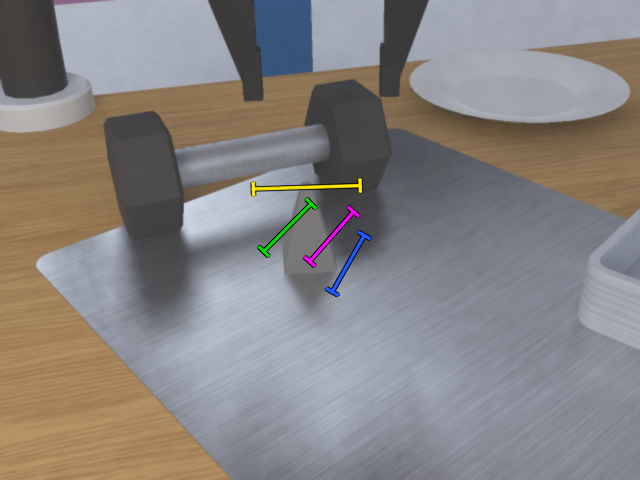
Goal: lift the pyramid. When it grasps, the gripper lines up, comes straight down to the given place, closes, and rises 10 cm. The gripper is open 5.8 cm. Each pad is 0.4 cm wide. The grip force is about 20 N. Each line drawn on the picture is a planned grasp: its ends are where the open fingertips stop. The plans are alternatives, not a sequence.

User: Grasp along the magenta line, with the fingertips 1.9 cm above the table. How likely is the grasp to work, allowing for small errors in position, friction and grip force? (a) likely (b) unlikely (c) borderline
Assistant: b

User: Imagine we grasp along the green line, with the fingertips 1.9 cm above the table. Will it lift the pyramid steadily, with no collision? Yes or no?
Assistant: No

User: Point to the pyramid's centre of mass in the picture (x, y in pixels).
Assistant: (308, 237)

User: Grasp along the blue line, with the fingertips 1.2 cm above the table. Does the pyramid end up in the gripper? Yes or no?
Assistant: No
